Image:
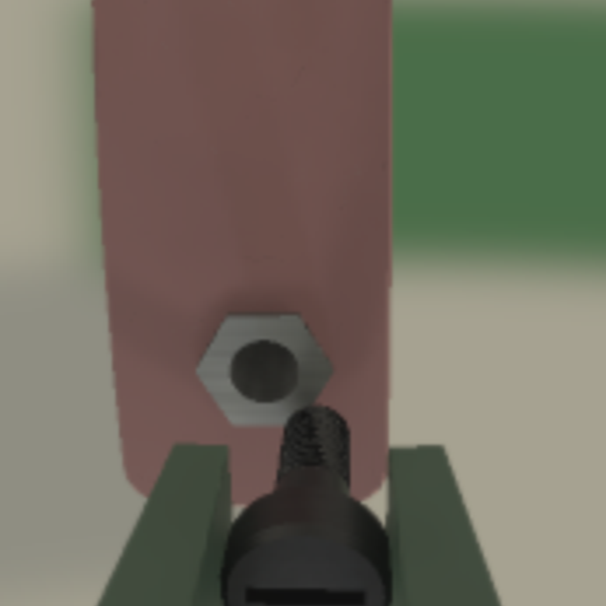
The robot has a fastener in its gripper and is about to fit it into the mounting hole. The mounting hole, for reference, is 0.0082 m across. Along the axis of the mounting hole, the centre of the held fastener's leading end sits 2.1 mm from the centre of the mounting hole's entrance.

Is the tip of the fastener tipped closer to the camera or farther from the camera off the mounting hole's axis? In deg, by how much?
0 degrees

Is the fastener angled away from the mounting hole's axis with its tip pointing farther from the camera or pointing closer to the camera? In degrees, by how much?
0 degrees

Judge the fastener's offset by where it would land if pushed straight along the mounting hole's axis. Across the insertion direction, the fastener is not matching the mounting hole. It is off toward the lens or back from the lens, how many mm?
Back from the lens, 6.6 mm.

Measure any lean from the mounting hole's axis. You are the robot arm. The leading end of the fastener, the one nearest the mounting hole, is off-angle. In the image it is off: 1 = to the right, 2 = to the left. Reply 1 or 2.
1

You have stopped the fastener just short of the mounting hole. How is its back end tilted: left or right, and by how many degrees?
Left, 2°

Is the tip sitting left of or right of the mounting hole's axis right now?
right
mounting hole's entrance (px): (264, 372)
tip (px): (316, 432)
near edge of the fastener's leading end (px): (318, 404)
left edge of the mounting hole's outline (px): (229, 370)
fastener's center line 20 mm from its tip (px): (310, 528)
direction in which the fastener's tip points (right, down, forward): [0.01, -0.16, 0.99]
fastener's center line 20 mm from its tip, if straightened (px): (318, 527)
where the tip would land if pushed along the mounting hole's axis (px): (316, 424)
